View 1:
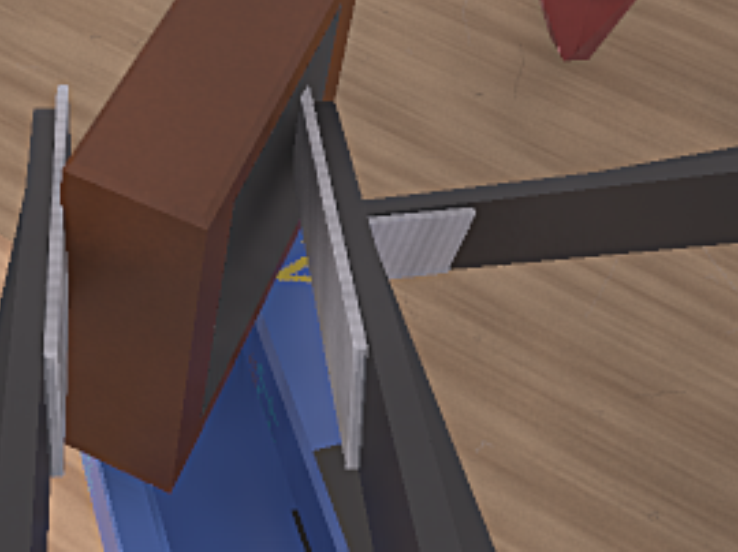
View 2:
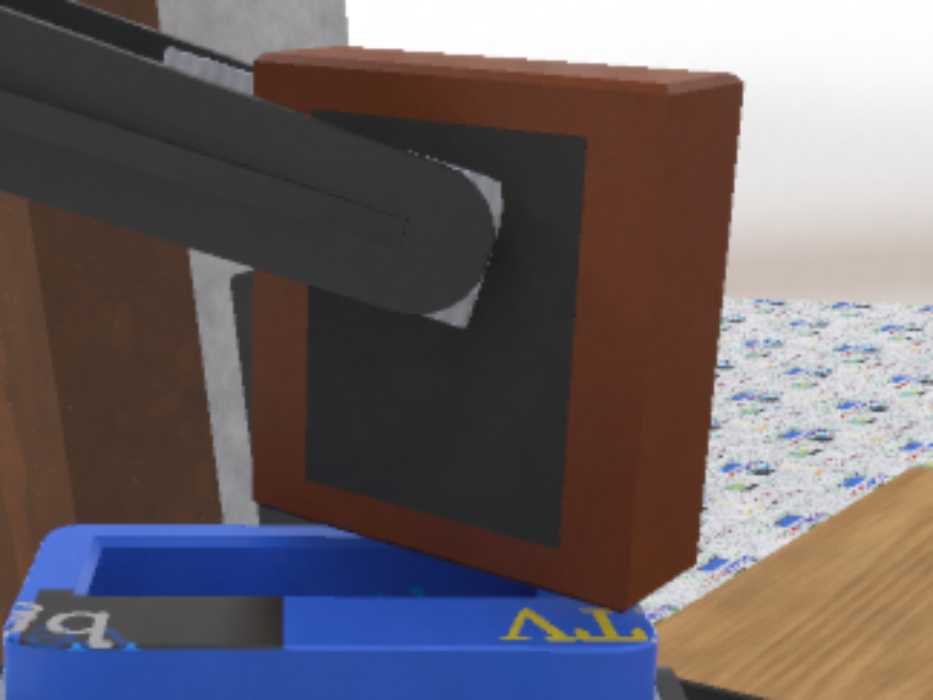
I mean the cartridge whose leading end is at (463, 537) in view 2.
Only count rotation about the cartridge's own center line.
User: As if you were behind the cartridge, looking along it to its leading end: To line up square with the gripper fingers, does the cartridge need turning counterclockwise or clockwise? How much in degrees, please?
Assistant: Counterclockwise, 26.7 deg
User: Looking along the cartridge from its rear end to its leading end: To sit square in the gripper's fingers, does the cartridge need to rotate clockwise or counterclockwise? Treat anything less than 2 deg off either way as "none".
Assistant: Counterclockwise
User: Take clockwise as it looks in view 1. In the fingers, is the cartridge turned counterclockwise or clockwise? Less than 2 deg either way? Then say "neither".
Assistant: Clockwise
